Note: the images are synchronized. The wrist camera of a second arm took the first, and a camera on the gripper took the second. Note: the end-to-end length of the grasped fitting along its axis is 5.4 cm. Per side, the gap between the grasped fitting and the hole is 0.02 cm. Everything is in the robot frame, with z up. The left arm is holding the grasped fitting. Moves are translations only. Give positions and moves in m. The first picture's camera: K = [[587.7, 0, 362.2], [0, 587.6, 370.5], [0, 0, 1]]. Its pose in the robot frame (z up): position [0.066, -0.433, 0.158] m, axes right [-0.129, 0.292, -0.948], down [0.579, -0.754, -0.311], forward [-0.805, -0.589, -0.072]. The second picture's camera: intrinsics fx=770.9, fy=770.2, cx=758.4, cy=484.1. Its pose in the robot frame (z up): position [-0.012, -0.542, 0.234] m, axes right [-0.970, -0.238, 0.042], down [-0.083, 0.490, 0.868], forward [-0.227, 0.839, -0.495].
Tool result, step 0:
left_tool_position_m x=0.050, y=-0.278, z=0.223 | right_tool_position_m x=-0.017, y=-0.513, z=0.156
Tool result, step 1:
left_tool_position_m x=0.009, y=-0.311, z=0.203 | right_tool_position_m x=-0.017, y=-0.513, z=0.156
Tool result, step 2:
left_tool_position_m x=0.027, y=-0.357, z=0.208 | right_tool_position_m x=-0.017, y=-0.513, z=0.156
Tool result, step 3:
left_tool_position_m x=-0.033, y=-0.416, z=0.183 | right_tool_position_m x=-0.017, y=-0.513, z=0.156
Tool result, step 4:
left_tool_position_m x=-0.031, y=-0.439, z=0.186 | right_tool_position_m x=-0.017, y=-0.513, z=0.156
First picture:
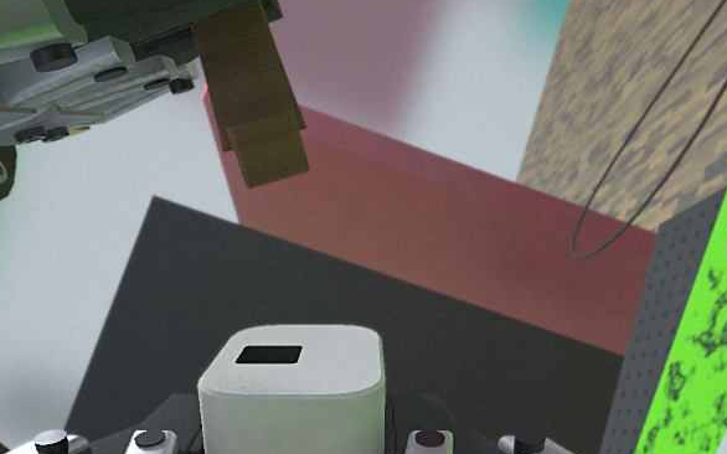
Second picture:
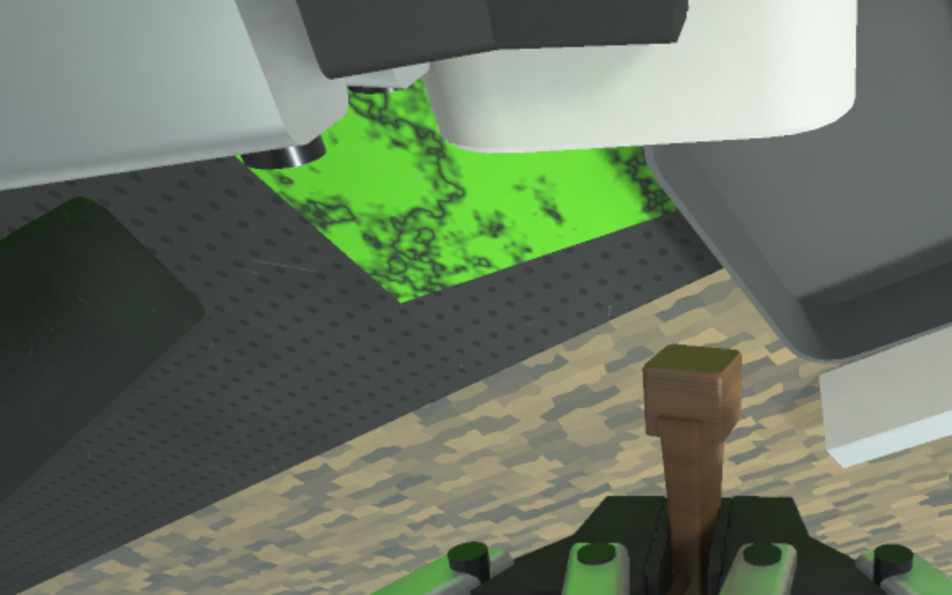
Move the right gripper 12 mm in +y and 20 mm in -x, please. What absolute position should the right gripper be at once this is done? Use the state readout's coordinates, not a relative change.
x=-0.037, y=-0.501, z=0.156
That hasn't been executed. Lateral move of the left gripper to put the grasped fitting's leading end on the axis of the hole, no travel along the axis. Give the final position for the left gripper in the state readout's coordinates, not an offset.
x=-0.030, y=-0.439, z=0.188
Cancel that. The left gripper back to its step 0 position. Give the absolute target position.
x=0.050, y=-0.278, z=0.223
